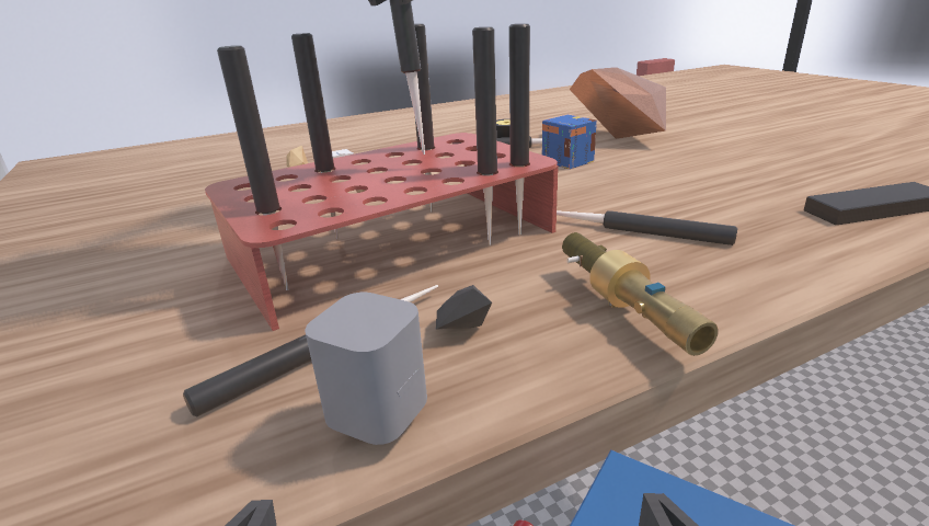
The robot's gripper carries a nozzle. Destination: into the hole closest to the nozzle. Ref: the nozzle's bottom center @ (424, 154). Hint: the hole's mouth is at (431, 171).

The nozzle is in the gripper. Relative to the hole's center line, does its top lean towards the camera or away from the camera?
Away
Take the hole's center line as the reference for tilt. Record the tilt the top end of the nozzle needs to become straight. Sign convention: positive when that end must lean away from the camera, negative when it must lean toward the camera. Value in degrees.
-5°
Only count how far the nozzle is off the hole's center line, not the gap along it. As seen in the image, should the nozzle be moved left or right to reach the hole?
Right
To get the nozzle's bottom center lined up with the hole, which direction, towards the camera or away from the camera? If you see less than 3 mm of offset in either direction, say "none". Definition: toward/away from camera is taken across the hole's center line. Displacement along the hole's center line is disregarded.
Towards
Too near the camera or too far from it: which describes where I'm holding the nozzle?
Too far from it.
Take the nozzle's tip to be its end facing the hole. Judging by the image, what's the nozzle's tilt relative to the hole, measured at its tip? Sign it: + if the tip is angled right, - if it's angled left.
4°
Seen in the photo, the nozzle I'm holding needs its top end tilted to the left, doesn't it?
No
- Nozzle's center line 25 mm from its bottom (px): (416, 107)
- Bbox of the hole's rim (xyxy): [420, 168, 442, 174]
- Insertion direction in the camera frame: [0.04, 0.89, 0.46]
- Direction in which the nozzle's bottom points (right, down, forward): [0.12, 0.92, 0.38]
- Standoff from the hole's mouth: 7.8 mm
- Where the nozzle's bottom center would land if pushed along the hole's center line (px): (425, 168)
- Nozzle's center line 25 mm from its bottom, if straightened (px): (420, 108)
